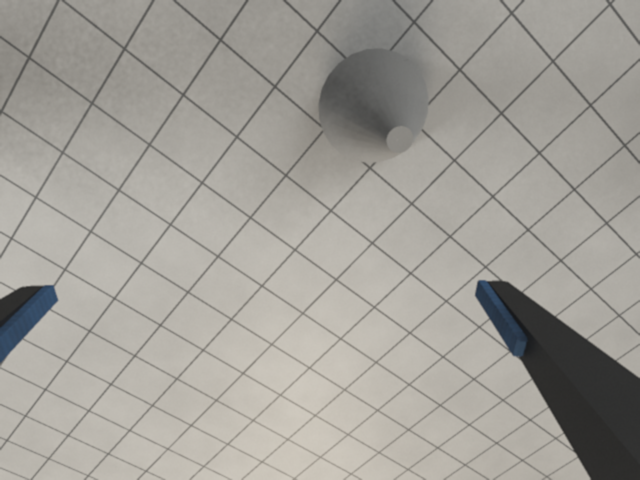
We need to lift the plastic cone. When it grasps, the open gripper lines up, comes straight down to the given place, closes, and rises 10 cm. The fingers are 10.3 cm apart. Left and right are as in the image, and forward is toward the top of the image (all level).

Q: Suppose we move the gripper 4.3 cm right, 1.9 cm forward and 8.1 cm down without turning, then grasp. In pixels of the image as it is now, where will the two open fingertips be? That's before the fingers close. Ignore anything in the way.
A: (260, 138) and (516, 137)

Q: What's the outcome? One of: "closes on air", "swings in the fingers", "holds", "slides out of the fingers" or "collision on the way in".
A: holds
